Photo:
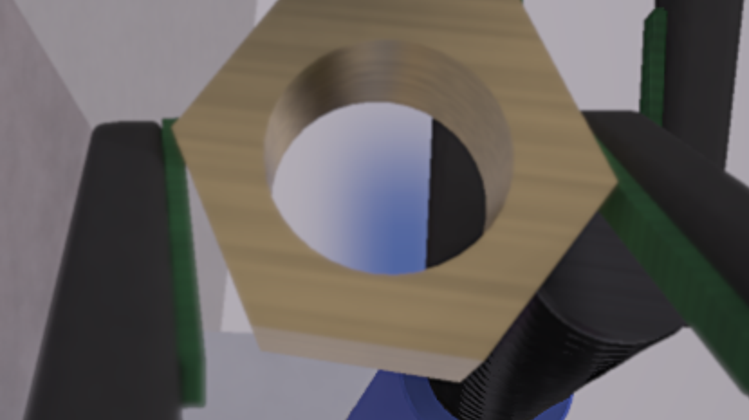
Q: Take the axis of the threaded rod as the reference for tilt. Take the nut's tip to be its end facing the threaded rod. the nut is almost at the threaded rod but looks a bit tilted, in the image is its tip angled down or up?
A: its tip is angled up.

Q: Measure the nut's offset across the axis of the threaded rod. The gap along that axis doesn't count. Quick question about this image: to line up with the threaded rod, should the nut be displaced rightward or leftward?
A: It should be displaced rightward.

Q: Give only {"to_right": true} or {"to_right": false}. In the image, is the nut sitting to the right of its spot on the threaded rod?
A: {"to_right": false}

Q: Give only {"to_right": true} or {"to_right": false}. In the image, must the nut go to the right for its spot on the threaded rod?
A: {"to_right": true}

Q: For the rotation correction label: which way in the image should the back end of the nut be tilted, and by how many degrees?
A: Right, 4°

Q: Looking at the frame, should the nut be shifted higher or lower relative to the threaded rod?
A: Lower

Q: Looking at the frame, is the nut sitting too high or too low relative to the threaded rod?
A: Too high

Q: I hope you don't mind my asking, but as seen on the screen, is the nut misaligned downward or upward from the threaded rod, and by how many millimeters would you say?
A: Upward, 2.1 mm
